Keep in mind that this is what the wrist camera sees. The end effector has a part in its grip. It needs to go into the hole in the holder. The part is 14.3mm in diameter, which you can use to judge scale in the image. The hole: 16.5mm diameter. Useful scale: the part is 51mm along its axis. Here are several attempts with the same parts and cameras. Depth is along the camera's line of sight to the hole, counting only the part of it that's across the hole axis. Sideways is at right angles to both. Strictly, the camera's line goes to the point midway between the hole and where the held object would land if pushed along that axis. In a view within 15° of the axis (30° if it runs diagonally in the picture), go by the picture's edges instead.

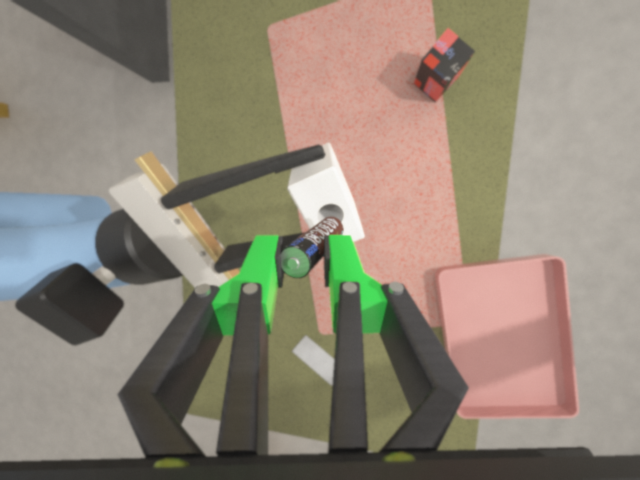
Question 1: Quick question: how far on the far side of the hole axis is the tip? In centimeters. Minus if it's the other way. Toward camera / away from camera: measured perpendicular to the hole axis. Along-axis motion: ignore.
0.05
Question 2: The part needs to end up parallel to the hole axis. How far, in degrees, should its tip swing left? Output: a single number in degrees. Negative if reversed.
19
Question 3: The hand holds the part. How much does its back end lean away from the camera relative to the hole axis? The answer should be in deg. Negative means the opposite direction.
-16
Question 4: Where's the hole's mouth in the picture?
(330, 215)
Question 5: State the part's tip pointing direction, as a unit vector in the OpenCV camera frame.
[0.34, -0.32, 0.88]
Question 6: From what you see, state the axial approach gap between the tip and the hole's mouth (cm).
1.42

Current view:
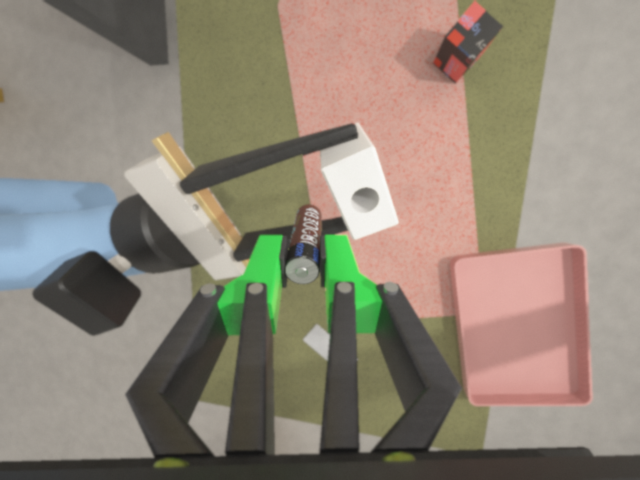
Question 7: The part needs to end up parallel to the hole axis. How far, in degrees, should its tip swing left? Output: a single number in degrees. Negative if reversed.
2
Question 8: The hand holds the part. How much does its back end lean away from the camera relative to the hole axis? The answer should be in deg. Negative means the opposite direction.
-4
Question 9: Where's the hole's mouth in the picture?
(364, 200)
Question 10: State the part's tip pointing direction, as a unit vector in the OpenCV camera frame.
[0.02, -0.53, 0.85]
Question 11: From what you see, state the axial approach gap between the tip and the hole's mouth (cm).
0.72

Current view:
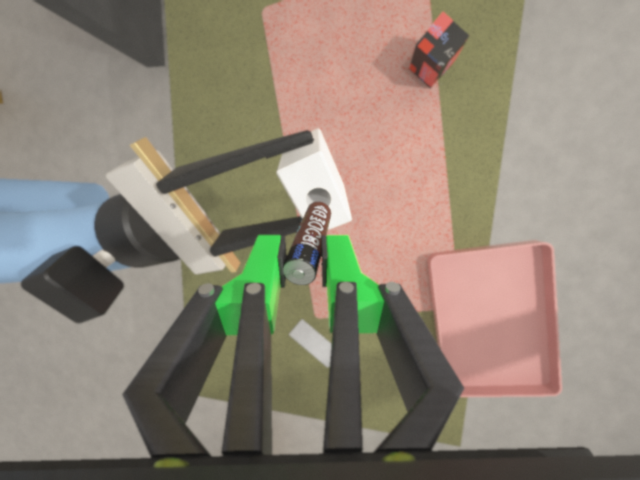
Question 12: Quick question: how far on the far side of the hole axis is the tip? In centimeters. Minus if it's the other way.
-0.39
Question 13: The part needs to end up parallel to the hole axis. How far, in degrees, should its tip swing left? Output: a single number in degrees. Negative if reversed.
10
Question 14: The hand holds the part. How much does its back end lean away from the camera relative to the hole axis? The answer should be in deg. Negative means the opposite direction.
-1
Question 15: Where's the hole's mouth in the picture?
(318, 199)
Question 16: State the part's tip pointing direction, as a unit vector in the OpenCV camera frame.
[0.16, -0.58, 0.80]
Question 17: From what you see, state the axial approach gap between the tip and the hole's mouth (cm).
2.40

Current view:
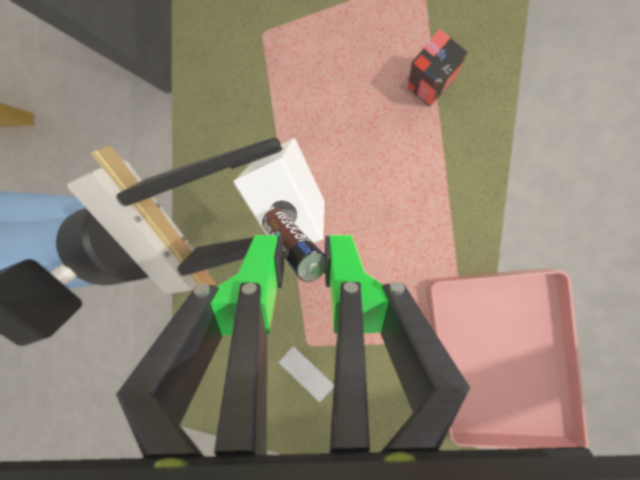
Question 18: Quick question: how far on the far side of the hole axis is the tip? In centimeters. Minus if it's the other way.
0.41
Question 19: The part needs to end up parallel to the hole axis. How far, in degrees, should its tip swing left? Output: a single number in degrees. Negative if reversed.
-25
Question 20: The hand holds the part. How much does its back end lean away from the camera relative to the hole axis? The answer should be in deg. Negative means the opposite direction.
-13
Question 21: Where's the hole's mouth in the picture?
(283, 213)
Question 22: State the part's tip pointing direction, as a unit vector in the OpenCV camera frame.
[-0.44, -0.44, 0.78]
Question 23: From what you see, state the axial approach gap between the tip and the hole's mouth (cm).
0.34

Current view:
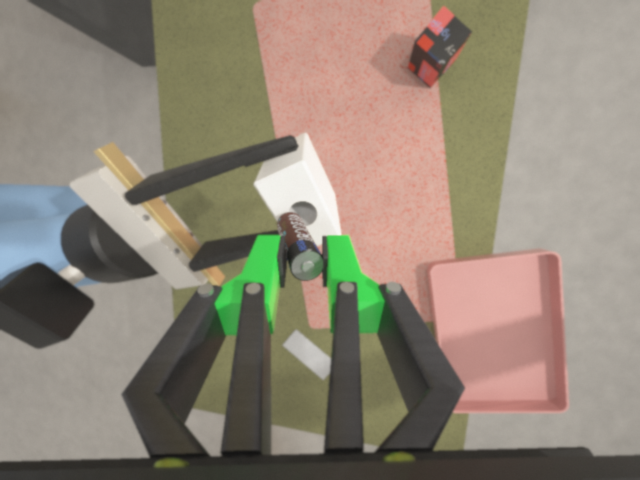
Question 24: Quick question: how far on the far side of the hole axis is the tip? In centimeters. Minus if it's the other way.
0.60
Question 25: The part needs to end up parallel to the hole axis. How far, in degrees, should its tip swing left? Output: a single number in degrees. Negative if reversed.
-11
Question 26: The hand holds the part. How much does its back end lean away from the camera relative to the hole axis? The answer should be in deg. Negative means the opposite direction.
-13
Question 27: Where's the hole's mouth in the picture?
(302, 214)
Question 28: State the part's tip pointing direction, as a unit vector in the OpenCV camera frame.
[-0.25, -0.40, 0.88]
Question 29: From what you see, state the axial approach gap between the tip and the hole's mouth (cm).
0.21

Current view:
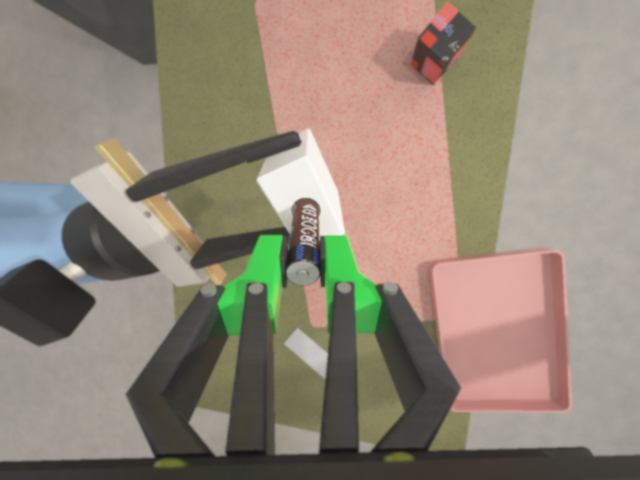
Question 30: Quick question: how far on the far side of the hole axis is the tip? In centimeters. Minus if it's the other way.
0.04
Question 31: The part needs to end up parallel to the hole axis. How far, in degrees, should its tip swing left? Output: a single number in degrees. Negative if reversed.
0
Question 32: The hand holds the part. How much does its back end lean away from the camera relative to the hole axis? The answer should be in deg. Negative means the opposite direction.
0
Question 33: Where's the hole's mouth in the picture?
(306, 210)
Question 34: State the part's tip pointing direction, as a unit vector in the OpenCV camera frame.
[-0.01, -0.60, 0.80]
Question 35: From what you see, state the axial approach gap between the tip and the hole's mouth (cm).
0.02

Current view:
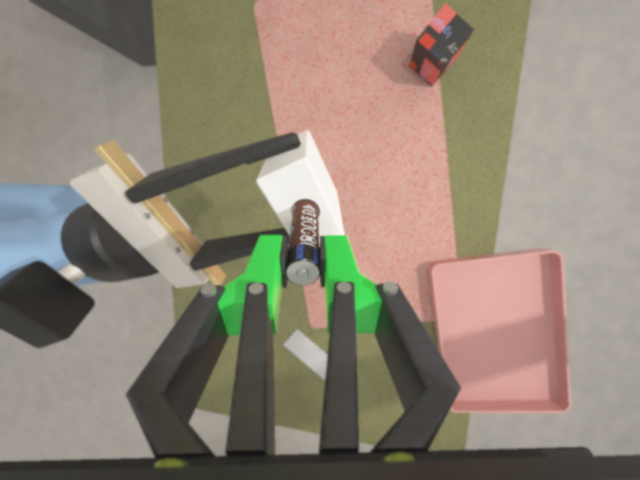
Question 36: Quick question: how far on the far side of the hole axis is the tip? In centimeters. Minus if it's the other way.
0.00
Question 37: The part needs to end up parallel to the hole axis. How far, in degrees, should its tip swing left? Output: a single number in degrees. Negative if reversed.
0
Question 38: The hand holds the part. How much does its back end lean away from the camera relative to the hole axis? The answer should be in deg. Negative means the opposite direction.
0
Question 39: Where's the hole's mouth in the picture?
(305, 211)
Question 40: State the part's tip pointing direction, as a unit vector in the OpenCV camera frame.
[-0.02, -0.59, 0.81]
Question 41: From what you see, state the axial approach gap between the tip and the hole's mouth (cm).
0.02

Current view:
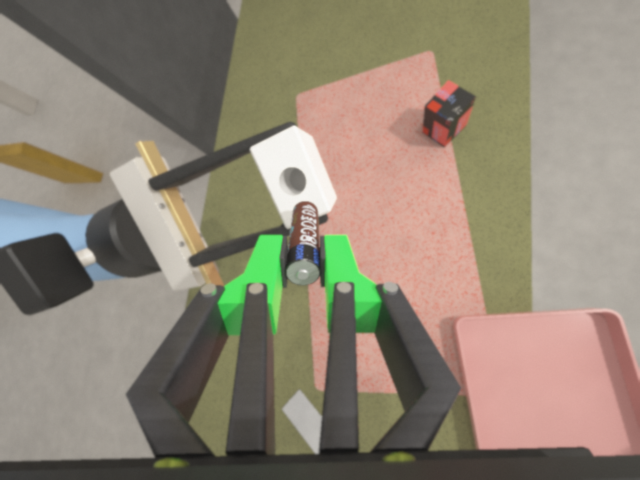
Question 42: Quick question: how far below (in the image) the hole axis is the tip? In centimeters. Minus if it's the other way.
1.58
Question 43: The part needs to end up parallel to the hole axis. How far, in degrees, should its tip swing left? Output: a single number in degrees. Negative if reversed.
-8
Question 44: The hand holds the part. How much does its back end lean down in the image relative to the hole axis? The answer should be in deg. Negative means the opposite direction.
19
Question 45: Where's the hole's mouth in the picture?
(292, 181)
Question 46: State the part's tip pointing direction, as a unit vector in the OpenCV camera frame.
[-0.02, -0.59, 0.81]
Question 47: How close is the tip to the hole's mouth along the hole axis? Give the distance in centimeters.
Hard to tell from nearly end-on: about 0.80 to 2.50 cm. A side view would help.
